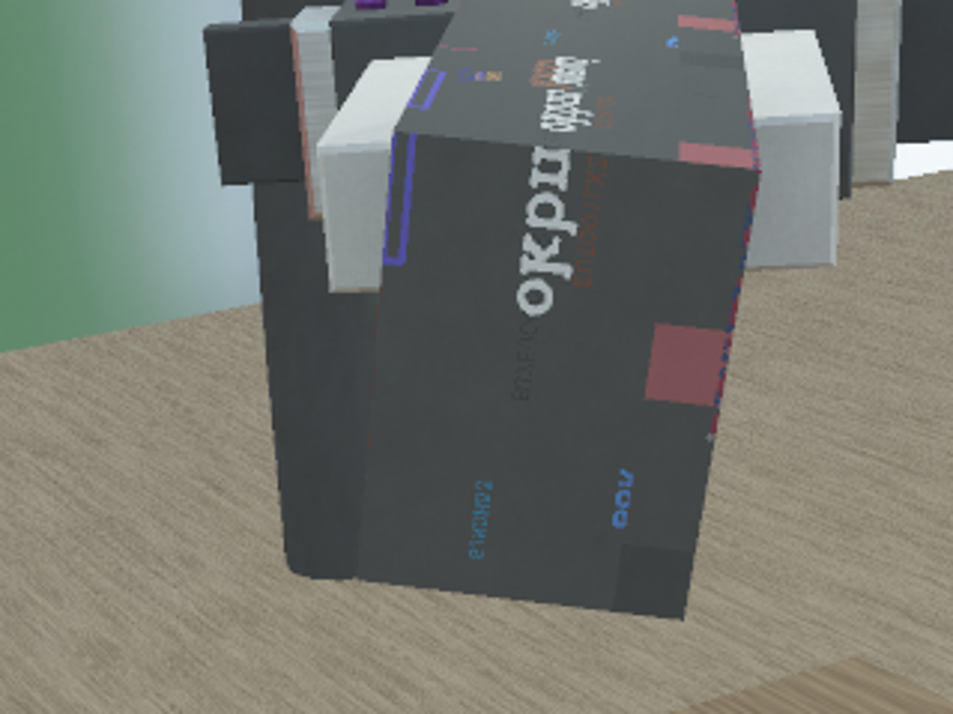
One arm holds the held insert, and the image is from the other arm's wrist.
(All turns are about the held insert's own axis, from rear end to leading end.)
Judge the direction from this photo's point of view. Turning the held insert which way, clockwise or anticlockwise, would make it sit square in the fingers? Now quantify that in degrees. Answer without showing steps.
Anticlockwise, 9°
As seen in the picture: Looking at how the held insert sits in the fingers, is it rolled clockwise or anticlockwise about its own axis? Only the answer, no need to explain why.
Clockwise
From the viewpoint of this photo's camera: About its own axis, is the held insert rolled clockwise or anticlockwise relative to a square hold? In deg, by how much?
Clockwise, 9°
